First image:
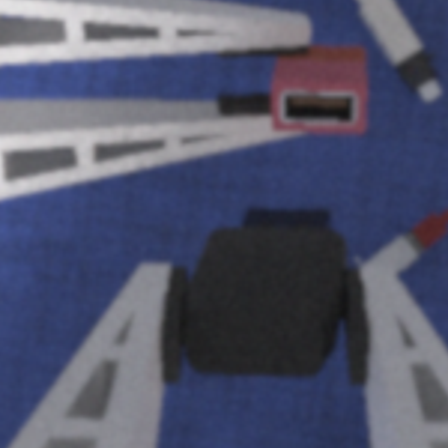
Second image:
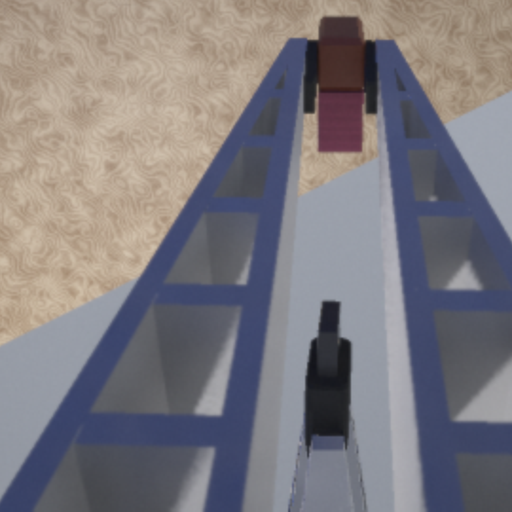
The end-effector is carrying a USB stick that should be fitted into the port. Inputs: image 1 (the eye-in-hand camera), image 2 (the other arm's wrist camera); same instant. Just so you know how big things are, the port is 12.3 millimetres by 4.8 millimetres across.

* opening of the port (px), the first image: (318, 107)
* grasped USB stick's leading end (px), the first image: (289, 222)
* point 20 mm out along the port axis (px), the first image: (316, 149)
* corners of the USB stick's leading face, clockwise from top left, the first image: (246, 207), (330, 208), (331, 237), (248, 236)
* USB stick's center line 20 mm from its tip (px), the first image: (269, 288)
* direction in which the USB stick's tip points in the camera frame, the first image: [0.13, -0.46, 0.88]
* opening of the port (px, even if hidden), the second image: (339, 134)
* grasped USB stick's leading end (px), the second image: (329, 315)
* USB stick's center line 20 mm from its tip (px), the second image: (328, 389)
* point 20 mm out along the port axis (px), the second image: (338, 216)
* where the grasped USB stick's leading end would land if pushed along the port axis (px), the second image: (331, 141)
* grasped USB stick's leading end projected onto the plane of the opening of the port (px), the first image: (300, 116)

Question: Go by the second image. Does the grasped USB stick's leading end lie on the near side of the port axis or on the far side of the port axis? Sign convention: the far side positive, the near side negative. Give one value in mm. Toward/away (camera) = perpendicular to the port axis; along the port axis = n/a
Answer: -3.2

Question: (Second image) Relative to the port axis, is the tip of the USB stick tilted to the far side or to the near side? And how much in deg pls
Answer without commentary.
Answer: 5° to the far side

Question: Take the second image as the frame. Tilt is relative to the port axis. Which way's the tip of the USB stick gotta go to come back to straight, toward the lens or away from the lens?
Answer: Toward

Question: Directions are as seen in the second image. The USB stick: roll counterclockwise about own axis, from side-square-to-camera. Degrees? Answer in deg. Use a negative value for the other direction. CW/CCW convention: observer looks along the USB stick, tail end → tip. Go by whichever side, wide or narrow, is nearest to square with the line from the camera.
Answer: 3

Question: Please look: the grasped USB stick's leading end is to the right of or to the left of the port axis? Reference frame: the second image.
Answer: left

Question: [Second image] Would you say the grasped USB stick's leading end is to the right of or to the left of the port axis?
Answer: left

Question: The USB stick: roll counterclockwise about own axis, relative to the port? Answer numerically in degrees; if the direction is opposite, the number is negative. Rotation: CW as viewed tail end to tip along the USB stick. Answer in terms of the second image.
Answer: 4

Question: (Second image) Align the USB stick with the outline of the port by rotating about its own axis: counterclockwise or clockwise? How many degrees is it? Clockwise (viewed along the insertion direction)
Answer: 4° clockwise

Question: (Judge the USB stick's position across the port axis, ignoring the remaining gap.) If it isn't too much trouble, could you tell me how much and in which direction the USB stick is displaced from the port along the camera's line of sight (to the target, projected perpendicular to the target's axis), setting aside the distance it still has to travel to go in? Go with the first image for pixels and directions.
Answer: 1.9 mm away from the camera

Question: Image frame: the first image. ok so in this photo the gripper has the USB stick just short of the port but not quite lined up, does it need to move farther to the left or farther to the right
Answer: farther to the right
